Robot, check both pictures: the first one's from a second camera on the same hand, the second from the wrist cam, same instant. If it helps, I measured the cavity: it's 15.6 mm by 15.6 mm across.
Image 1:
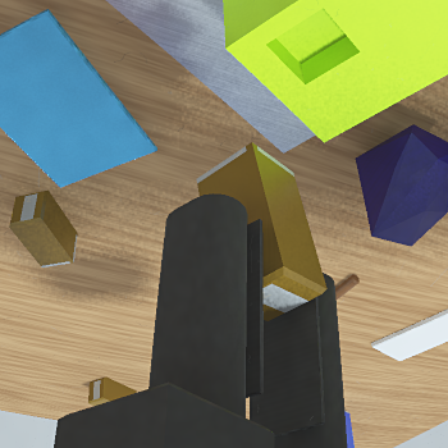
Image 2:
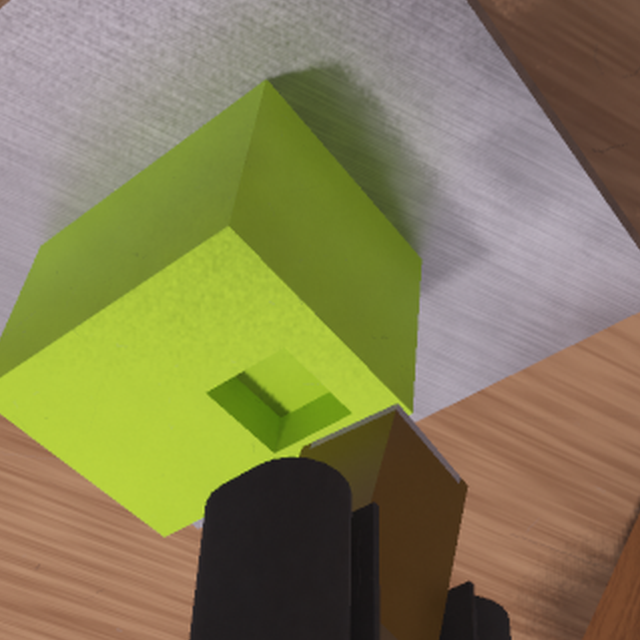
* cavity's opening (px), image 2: [279, 403]
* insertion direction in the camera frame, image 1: [-0.07, -0.79, 0.61]
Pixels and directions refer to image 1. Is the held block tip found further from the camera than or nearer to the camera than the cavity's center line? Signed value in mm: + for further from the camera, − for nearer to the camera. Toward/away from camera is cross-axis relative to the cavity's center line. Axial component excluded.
11.8
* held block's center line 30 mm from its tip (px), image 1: [273, 294]
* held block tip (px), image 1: [244, 171]
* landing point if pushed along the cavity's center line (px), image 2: [396, 335]
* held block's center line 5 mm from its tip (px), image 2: [378, 488]
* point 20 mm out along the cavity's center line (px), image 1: [327, 106]
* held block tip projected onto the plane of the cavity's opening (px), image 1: [239, 97]
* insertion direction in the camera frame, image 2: [0.07, -0.75, 0.66]
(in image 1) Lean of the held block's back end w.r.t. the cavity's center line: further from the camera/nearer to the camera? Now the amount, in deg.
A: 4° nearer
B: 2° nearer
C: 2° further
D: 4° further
D
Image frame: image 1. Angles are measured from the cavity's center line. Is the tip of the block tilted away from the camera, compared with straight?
No
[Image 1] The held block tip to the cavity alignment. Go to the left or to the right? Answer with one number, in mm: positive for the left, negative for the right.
-19.0
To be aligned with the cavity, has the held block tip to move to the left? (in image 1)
no
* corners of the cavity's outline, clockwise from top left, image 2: [205, 392], [284, 347], [352, 413], [274, 453]
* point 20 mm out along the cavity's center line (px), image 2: [261, 503]
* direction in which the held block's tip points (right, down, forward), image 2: [0.19, -0.70, 0.69]
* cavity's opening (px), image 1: [313, 48]
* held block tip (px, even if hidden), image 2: [386, 460]
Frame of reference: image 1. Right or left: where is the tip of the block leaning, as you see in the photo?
left
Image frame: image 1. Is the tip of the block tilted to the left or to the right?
The tip is tilted to the left.
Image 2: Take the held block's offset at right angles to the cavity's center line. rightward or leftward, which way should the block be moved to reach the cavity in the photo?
leftward
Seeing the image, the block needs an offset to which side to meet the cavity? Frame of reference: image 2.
The left
